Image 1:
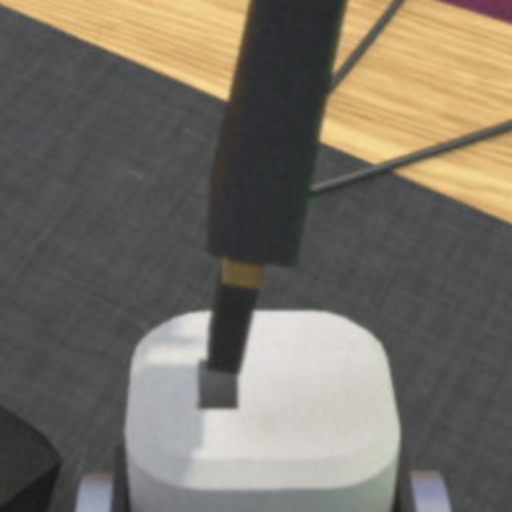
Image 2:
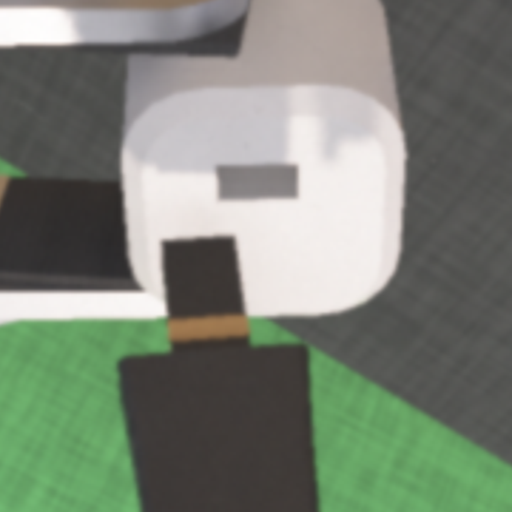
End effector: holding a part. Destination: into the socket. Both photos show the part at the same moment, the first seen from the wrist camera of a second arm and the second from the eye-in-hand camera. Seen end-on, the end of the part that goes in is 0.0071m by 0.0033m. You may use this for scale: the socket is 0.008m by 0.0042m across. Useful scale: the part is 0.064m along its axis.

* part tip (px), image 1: x=223, y=352
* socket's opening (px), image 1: x=217, y=382
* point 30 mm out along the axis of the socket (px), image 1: x=214, y=131
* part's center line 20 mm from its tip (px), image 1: x=261, y=167
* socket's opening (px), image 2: x=258, y=182
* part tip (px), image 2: x=197, y=247
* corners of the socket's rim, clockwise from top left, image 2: x=216, y=166, x=299, y=163, x=299, y=199, x=217, y=201
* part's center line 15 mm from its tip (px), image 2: x=213, y=374
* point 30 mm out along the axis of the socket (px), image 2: x=266, y=395
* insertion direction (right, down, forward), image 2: [0.00, -0.69, 0.72]
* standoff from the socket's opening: 9 mm
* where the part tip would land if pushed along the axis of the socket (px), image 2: x=198, y=190
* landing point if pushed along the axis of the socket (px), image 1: x=223, y=421
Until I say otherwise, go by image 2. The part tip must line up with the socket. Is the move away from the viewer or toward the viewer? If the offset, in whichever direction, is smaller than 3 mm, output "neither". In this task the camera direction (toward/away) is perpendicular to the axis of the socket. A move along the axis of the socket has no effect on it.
neither
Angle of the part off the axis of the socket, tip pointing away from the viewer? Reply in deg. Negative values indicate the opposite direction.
-10.0
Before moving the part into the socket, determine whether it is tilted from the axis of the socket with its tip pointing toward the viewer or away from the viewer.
toward
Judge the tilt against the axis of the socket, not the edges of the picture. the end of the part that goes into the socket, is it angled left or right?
left
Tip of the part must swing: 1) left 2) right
2
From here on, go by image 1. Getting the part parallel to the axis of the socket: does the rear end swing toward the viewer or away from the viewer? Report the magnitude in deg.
5.0° toward
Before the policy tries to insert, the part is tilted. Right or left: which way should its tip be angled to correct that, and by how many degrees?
Right, 10.0 degrees
